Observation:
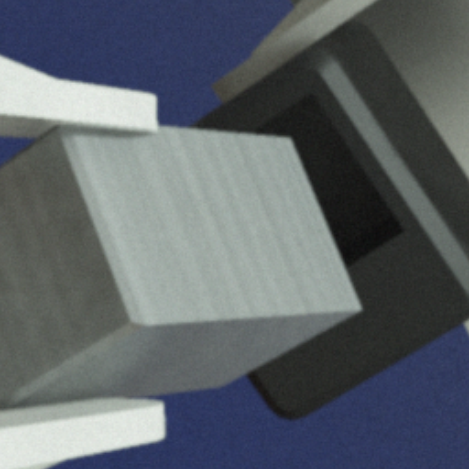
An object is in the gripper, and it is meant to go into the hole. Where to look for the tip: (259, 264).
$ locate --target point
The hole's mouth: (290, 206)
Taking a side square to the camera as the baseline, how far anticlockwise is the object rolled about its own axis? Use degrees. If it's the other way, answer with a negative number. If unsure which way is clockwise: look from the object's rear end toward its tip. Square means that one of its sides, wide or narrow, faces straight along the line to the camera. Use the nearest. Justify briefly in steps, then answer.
Across its tip, its midline runs from (228, 188) to (290, 342)
Square to the camera, that would run from (257, 178) to (261, 350)
So it's rolled about 25° anticlockwise
So: 25
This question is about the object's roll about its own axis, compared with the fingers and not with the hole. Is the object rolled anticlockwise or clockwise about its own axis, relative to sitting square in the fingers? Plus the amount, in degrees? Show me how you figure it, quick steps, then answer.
Across its tip, its midline runs from (228, 188) to (290, 342)
Square in the fingers, that would run from (257, 178) to (261, 350)
So it's rolled about 25° anticlockwise
So: 25 degrees anticlockwise
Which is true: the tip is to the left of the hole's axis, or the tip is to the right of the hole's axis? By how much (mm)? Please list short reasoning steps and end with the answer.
Tip at (259, 264), hole at (290, 206)
Gap along the axis ≈ 32.8 mm
Pushed straight in, it lands at (303, 204)
Its miss has a component of 13.5 px to the right
Scale that way ≈ 7.21 px/mm
Offset = 13.5 / 7.21 = 1.9 mm
So: 1.9 mm right
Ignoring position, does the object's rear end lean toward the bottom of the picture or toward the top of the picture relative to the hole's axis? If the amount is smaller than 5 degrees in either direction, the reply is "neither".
Up
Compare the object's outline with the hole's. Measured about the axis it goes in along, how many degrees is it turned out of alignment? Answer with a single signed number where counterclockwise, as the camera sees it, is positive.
-3 degrees
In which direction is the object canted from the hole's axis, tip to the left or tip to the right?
Right
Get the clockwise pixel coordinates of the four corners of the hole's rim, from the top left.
(178, 181), (311, 91), (405, 231), (270, 315)
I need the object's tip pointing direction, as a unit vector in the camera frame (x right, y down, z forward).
[0.58, -0.04, 0.81]
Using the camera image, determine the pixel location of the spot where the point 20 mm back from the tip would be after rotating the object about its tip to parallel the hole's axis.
(223, 312)
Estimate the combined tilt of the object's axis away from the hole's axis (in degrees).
27
